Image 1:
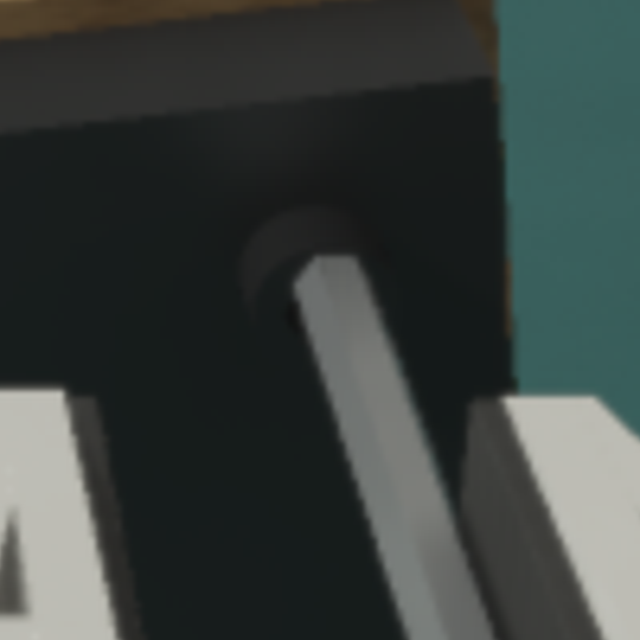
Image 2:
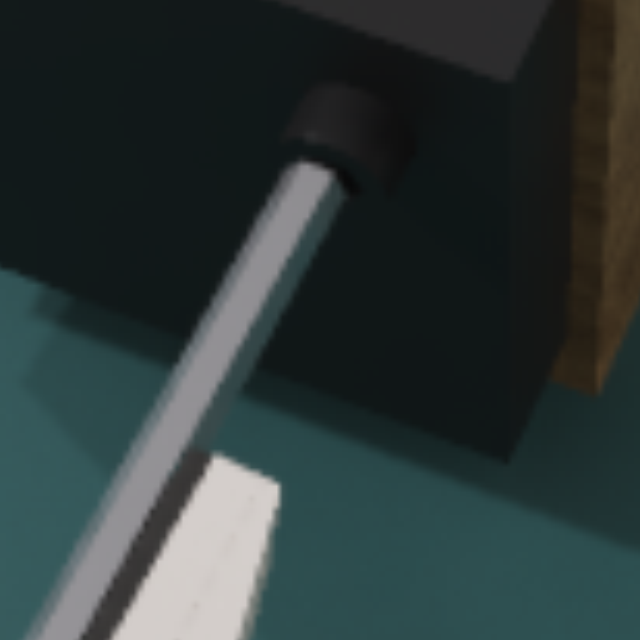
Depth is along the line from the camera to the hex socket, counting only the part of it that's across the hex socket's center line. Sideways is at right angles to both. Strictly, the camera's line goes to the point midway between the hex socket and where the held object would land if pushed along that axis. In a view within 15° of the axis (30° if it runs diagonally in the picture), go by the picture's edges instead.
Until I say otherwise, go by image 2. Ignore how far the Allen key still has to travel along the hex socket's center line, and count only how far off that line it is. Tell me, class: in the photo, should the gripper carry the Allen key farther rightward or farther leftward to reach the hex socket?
It should carry it farther rightward.

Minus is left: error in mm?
-1 mm

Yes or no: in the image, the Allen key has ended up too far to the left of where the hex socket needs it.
Yes

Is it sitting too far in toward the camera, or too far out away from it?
Too far in toward the camera

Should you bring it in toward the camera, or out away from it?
Out away from it
